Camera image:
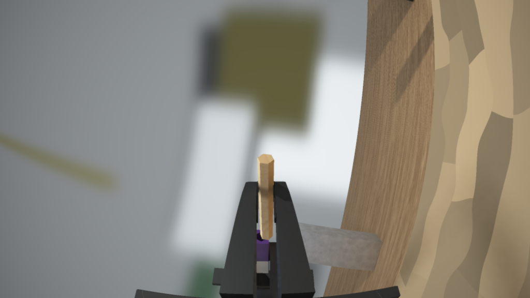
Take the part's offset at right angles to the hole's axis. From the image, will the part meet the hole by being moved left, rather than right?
Yes
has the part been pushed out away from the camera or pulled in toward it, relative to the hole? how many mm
pulled in toward the camera, 11 mm
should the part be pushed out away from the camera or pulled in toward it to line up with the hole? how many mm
pushed out away from the camera, 11 mm
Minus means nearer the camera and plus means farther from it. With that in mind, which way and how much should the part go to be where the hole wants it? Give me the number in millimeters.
+11 mm
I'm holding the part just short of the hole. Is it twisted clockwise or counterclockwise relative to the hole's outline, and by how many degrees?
Counterclockwise, 19 degrees.
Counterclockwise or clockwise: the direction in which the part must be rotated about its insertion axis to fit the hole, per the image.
clockwise
